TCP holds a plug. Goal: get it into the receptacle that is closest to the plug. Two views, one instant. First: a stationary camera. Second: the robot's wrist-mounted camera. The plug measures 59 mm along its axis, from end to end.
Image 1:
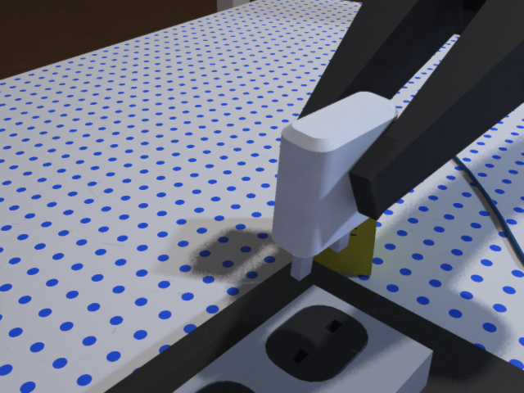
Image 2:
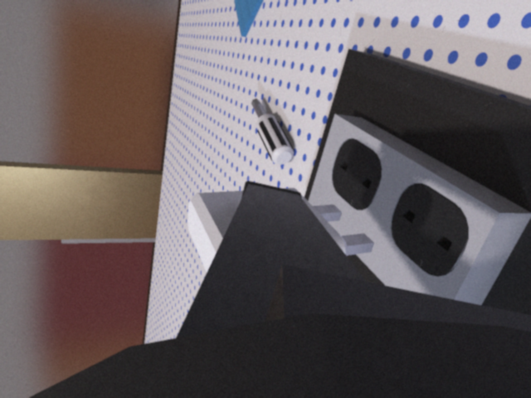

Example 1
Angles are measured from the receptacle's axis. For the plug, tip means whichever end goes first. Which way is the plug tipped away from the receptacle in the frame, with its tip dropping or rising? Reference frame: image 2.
rising

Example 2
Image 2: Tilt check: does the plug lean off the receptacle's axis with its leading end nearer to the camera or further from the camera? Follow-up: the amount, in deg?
3 degrees nearer

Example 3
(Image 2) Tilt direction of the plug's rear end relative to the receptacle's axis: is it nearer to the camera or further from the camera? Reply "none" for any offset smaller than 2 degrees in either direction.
Further

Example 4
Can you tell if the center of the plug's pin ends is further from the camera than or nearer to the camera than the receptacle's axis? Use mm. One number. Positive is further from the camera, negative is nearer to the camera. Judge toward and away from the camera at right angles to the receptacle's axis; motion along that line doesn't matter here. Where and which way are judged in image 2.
-1
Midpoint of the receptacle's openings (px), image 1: [317, 340]
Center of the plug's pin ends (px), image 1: [319, 260]
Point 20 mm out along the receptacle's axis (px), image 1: [319, 301]
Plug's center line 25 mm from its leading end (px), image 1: [329, 204]
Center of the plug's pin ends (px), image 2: [352, 226]
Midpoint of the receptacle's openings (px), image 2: [425, 228]
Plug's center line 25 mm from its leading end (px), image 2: [294, 232]
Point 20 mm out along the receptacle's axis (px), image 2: [389, 228]
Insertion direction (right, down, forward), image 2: [0.90, 0.03, 0.43]
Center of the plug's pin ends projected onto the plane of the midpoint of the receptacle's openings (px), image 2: [426, 226]
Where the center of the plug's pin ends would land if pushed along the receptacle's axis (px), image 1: [315, 339]
